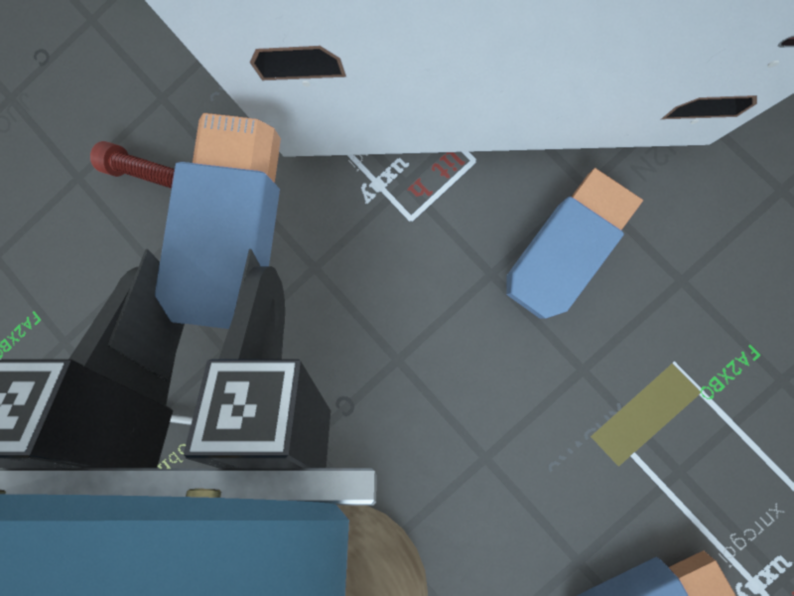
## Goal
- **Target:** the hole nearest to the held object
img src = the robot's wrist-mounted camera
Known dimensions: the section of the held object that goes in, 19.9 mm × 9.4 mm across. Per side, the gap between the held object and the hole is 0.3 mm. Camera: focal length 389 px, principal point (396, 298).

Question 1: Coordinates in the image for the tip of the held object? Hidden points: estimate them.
(238, 125)
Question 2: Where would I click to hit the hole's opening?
(296, 63)
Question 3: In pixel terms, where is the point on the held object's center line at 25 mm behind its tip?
(224, 217)
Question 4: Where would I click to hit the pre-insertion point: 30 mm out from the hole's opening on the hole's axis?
(294, 184)
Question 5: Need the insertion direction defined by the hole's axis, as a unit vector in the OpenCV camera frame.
[0.00, -1.00, 0.05]
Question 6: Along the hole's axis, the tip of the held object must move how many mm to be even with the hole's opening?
11 mm
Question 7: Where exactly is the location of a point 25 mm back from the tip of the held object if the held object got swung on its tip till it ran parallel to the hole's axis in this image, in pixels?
(236, 218)
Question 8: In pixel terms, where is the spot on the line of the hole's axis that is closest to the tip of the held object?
(295, 108)
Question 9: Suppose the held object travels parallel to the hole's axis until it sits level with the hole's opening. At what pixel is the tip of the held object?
(239, 83)
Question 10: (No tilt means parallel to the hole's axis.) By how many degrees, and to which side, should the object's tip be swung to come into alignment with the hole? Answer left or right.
7 degrees, left
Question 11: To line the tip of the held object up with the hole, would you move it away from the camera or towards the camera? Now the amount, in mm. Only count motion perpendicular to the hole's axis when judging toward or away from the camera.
13 mm towards
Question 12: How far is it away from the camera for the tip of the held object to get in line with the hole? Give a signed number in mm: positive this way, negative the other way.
-13
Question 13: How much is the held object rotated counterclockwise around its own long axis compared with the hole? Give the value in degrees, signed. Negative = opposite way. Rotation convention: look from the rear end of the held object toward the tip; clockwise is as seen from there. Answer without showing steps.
-4
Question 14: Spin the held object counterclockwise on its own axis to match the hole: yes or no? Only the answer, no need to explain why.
yes
